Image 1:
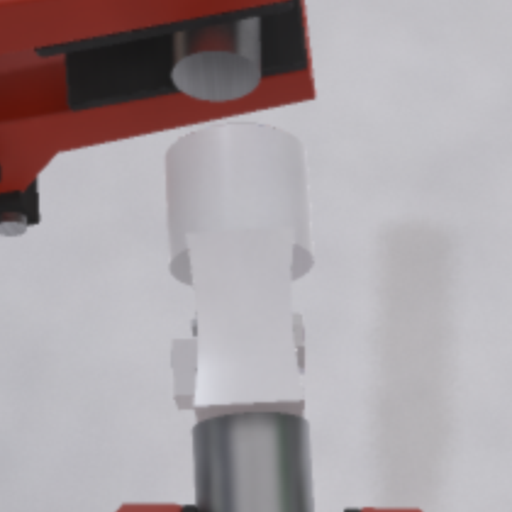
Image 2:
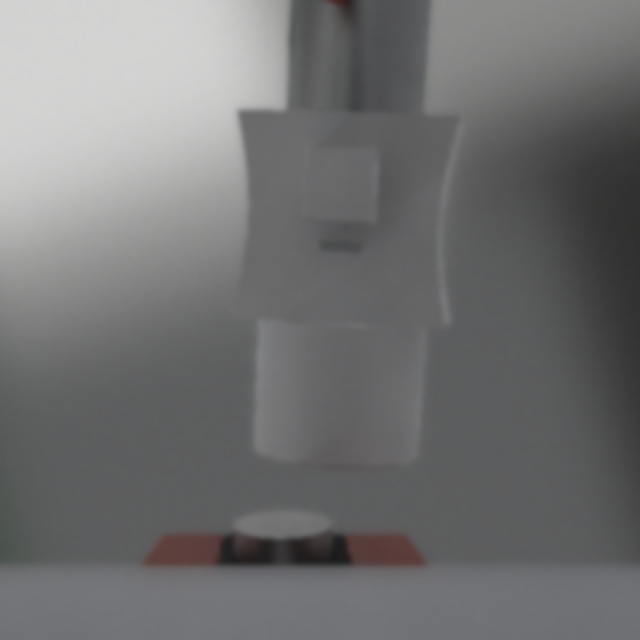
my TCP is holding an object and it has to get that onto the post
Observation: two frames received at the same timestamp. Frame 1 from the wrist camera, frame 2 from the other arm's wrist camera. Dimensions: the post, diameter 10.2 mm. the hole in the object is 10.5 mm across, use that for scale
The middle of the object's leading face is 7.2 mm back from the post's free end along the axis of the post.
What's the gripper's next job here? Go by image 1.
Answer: Swing the object's back end 3 deg to the left and 3 deg toward the viewer, pivoting on its leading end. Move the object 2 mm to the left and 5 mm toward the viewer. Then guide it straight on.

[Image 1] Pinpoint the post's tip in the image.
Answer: (216, 76)

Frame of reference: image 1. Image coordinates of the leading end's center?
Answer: (235, 156)

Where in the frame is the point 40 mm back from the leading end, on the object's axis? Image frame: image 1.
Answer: (253, 488)

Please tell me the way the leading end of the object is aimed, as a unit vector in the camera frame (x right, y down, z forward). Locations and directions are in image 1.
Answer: [-0.06, -0.98, 0.18]

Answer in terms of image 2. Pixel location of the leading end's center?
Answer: (335, 453)

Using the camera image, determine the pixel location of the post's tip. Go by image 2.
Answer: (282, 523)

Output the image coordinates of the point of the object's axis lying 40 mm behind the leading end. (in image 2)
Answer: (358, 37)

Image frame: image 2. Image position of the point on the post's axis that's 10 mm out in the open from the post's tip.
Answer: (281, 429)

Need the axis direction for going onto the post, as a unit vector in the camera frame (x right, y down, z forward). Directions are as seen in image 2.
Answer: [0.01, 0.96, 0.29]

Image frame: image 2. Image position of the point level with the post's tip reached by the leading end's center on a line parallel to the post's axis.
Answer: (335, 520)

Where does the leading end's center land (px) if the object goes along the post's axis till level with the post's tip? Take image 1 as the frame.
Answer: (235, 101)

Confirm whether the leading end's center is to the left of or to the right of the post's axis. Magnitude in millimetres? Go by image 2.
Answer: Right, 6 mm

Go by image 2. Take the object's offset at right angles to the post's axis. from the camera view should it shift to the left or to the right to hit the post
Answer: to the left
